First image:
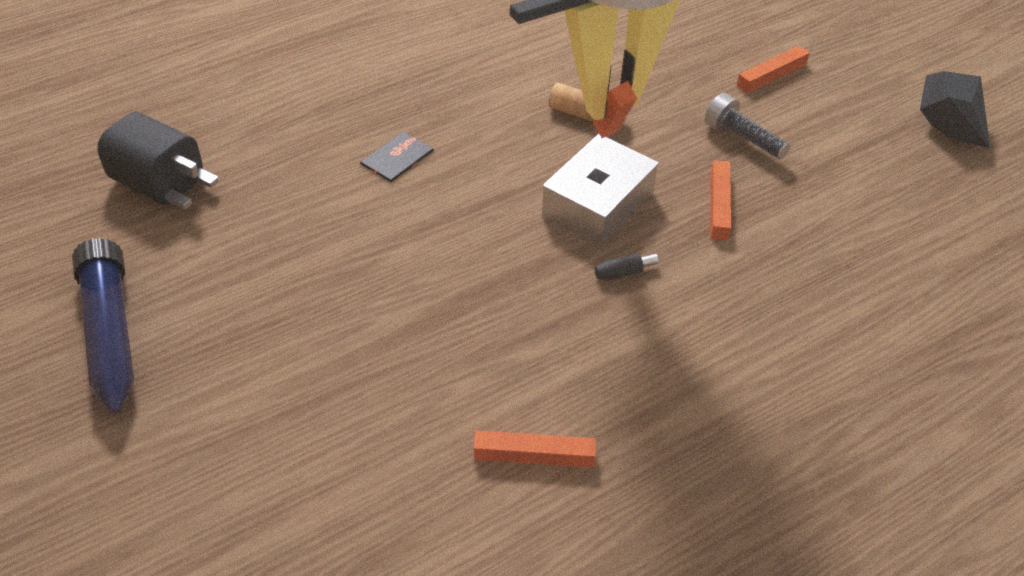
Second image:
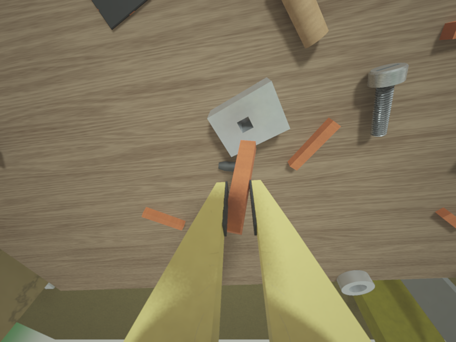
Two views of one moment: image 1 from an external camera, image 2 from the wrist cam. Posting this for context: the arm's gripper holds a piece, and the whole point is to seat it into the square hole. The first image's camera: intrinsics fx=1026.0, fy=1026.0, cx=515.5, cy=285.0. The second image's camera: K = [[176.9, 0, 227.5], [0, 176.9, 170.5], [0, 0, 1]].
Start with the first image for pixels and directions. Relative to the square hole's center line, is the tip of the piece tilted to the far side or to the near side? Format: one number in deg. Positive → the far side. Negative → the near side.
+34

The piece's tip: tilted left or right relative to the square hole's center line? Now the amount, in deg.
7° left

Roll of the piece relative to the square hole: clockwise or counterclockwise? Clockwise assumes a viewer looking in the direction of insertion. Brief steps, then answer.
Across its tip, its midline runs from [600, 119] to [609, 135]
Matched to the square hole, that would run from [598, 121] to [612, 132]
So it's rolled about 24° clockwise
Answer: Clockwise
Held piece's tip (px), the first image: [605, 127]
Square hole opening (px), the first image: [598, 176]
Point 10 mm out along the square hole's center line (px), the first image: [599, 163]
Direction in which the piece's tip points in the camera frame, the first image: [-0.07, 0.13, 0.99]
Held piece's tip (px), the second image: [248, 144]
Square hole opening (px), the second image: [245, 125]
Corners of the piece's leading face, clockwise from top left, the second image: [240, 139], [255, 141], [256, 149], [242, 148]
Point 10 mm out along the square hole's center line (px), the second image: [245, 129]
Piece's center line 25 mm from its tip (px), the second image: [242, 178]
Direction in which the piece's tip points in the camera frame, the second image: [0.20, -0.90, 0.39]
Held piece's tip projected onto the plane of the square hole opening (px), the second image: [245, 126]
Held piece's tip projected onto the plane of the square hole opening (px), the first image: [599, 177]
